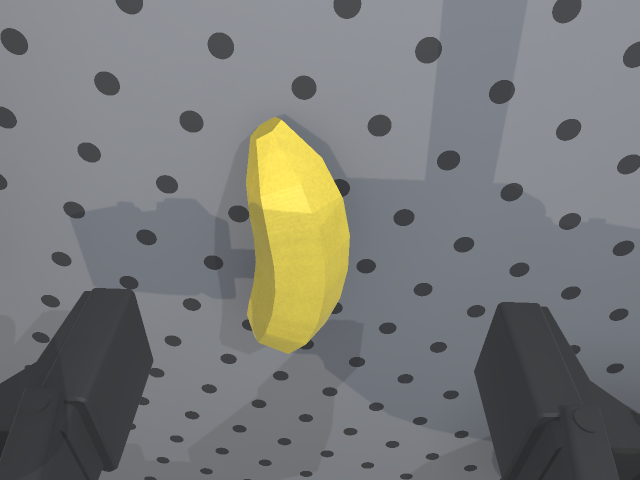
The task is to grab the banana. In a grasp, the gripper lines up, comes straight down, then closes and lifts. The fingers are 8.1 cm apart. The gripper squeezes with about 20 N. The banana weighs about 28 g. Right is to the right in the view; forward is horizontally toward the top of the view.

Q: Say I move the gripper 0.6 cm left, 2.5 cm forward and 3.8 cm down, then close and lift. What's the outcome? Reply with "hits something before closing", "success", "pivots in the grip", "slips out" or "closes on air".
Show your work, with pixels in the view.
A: Open fingertips: [142, 155] and [447, 166]
Their height above the table: 0.6 cm
Way in: clear.
The fingers overlap it by 1.7 cm from their tips.
Width at the pads: 2.6 cm
Once gripped, the pads press on it about 5° from head-on.
Weight: about 28 g
Center of mass: [293, 262], 2.8 cm horizontally from the middle of where it's gripped
The pads can hold that.
Answer: success
